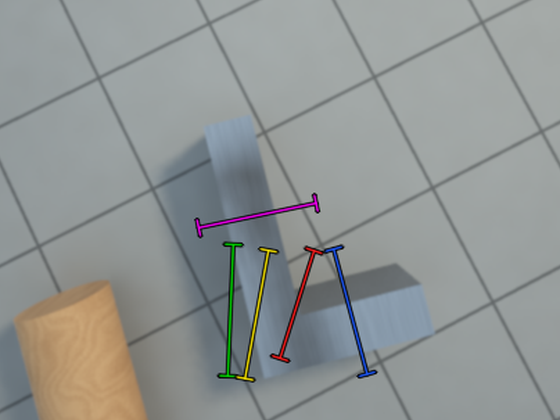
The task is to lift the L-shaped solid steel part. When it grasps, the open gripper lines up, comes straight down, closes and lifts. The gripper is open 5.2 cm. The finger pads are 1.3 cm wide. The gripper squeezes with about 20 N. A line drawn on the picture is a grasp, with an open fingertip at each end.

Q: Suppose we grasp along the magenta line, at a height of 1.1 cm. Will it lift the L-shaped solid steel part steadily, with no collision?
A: Yes
